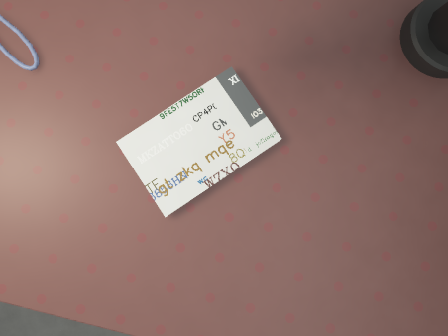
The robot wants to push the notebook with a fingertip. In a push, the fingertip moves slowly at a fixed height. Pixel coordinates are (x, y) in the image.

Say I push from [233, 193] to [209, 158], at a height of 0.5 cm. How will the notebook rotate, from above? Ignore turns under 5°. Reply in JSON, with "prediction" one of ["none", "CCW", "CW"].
{"prediction": "none"}
